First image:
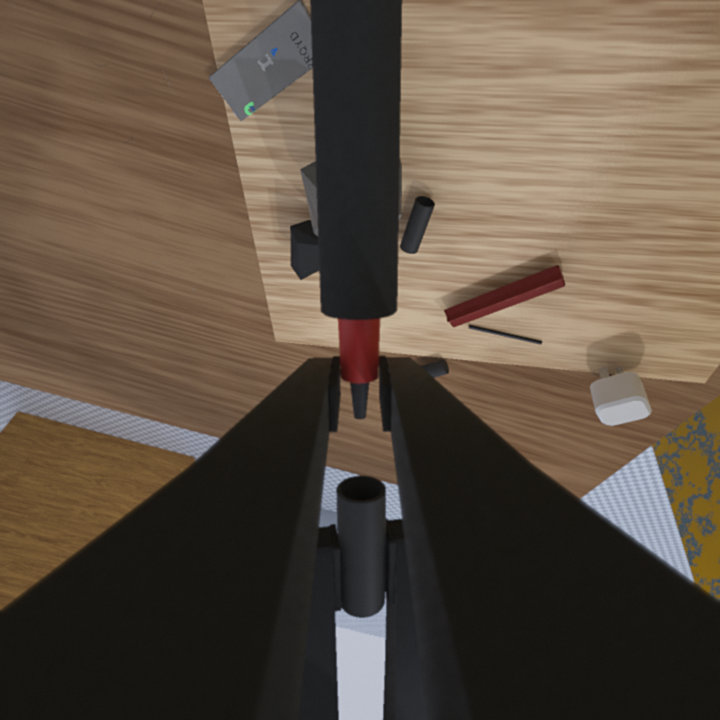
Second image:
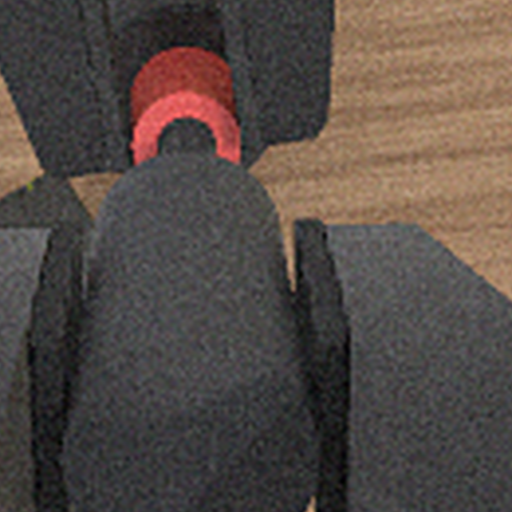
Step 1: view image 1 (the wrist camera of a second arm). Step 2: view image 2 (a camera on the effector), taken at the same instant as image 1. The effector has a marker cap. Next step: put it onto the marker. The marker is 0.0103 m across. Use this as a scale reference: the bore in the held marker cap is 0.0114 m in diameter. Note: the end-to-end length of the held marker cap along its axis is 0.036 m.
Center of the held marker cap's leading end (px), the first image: [361, 488]
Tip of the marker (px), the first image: [359, 417]
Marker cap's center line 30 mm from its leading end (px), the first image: [362, 581]
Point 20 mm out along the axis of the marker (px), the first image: [360, 486]
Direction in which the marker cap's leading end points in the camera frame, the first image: [-0.01, -0.96, -0.29]
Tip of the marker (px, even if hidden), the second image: [187, 180]
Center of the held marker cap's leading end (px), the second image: [187, 240]
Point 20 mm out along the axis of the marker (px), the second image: [188, 261]
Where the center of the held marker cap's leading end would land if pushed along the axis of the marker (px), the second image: [186, 163]
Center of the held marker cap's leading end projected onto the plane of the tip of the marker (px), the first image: [360, 419]

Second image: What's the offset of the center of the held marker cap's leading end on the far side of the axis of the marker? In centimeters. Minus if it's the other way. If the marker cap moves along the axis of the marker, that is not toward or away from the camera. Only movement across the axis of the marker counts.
-0.1
